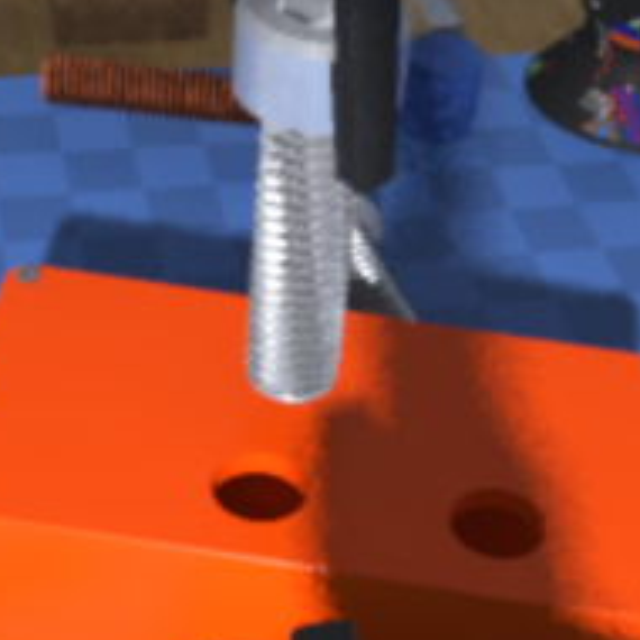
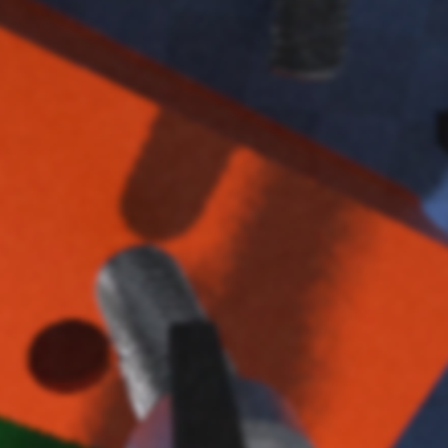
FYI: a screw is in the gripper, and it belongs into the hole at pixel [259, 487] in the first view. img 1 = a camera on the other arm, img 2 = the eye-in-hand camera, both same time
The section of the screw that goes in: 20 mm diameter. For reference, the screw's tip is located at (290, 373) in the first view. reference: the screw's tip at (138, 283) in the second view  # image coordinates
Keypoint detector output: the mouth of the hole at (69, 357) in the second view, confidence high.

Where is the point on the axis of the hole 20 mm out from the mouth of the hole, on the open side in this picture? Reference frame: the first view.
(265, 415)

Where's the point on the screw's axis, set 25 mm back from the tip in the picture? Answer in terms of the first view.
(299, 279)

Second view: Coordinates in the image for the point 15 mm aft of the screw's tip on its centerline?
(152, 314)

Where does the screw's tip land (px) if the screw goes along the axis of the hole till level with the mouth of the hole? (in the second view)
(131, 266)

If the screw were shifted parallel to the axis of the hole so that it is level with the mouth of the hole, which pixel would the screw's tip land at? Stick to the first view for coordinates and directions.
(287, 405)

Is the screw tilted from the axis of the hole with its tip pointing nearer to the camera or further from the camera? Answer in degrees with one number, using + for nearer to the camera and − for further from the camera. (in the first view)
0

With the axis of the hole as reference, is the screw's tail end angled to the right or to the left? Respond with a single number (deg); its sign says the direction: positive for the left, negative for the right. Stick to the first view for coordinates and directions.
0

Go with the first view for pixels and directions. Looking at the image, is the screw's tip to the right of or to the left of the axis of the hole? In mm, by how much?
Right, 4 mm

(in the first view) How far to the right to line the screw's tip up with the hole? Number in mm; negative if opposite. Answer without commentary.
-4

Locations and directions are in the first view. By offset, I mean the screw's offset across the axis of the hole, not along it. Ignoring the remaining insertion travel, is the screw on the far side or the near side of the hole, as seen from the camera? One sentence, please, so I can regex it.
It is on the far side.

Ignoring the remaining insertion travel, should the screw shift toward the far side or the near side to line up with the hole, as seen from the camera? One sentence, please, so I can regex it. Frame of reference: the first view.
It should shift toward the near side.

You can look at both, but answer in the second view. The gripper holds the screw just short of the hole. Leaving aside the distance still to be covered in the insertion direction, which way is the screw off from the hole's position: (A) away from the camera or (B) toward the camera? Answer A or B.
B

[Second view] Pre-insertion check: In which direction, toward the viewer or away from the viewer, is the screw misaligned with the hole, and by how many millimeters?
Toward the viewer, 17 mm
